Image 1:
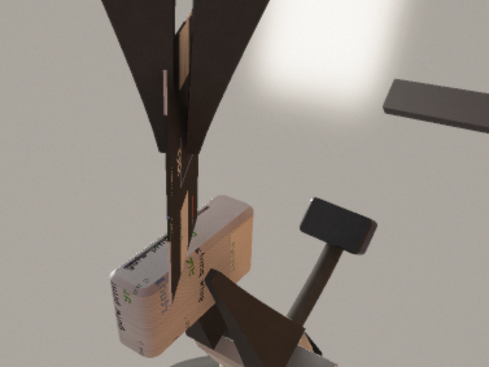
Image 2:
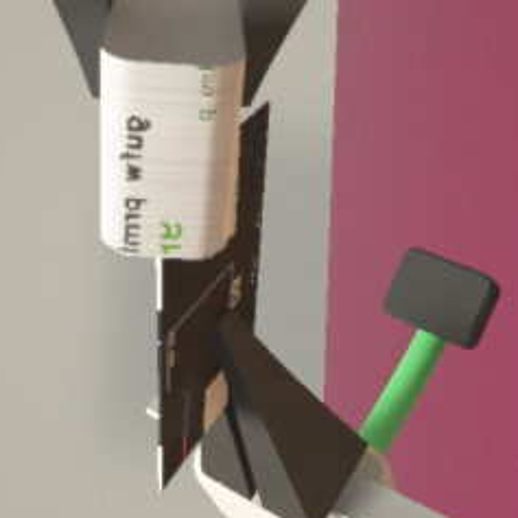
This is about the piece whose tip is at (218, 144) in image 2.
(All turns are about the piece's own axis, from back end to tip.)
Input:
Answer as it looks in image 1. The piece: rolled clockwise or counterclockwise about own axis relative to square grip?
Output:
clockwise
